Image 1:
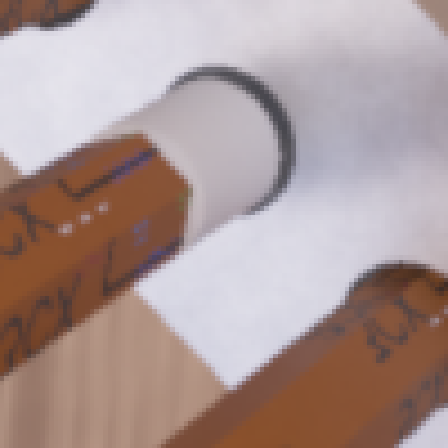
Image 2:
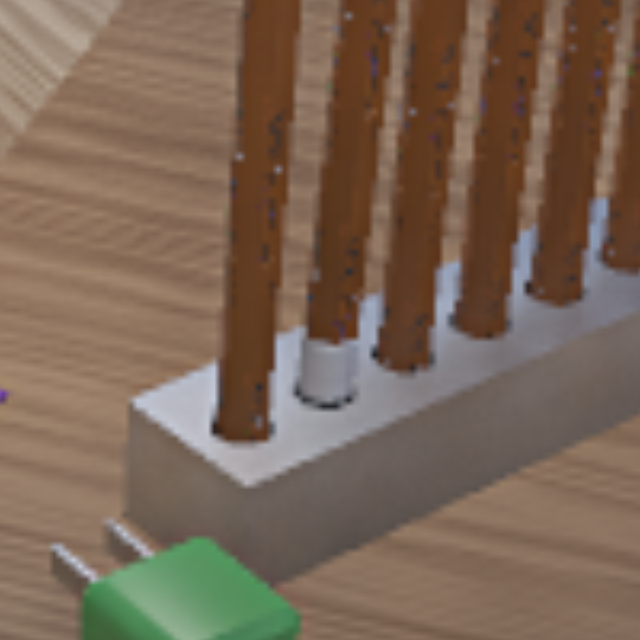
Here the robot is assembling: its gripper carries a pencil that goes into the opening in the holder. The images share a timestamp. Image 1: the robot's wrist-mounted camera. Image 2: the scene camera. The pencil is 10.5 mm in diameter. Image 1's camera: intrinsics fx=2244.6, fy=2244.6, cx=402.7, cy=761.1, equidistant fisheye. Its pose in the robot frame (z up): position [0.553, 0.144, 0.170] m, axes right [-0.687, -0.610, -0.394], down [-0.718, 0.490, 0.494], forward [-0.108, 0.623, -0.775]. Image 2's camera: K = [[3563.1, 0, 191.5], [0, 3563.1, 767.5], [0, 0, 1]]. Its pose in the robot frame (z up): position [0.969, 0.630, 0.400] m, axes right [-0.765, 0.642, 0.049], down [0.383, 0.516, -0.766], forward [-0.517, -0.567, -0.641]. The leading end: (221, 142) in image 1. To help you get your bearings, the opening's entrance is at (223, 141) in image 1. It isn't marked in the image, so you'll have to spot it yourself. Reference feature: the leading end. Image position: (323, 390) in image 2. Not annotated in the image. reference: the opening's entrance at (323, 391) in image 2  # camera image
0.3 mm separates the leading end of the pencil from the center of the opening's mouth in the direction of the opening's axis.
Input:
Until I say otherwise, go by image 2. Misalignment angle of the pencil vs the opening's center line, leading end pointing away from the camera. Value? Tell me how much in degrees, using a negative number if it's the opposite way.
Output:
0.7
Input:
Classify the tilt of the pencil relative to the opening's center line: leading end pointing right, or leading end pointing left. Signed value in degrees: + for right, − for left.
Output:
-1.3
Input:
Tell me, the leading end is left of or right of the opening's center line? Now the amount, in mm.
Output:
0.0 mm
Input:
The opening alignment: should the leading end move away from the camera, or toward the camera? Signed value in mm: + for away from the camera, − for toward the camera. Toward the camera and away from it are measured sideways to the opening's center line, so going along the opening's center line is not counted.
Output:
0.0
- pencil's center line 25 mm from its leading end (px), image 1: (42, 254)
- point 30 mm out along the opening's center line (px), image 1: (6, 270)
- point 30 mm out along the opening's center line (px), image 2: (335, 253)
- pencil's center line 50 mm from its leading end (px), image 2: (350, 158)
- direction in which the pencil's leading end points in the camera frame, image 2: [-0.07, 0.76, 0.65]
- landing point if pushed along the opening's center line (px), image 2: (323, 391)
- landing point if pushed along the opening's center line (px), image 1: (223, 141)
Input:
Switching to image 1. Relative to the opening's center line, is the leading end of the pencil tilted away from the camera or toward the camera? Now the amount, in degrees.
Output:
toward, 1.2 deg
